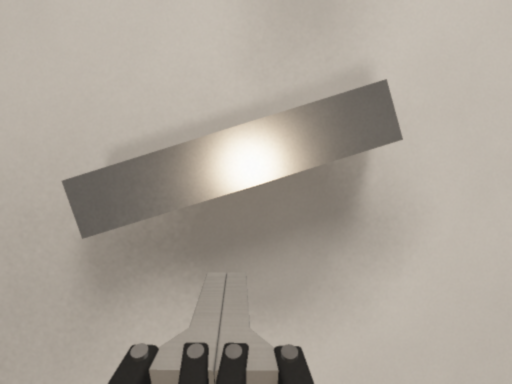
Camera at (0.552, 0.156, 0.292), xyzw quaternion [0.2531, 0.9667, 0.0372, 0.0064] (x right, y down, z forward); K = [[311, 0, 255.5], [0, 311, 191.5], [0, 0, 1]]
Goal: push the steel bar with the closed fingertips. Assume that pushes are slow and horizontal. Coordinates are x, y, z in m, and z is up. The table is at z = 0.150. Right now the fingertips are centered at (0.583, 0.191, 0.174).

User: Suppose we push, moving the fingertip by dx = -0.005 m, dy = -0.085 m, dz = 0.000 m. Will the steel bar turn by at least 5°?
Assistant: Yes

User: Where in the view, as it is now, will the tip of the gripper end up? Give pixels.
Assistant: (123, 85)

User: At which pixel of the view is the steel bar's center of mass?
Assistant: (234, 161)
